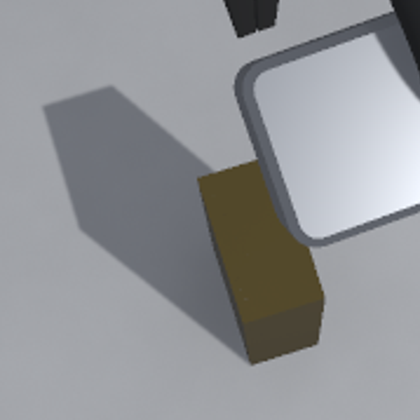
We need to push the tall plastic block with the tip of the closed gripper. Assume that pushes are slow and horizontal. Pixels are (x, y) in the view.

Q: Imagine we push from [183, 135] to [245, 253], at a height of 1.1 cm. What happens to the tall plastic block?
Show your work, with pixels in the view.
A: In the view, it goes mostly down.
The center of mass is at [263, 269]. Projected to the push's height, it's at [264, 289].
The push's line passes through the center of mass.
Pushing down, through the center of mass, slides it with almost no turn.
Answer: It slides along with almost no turn.
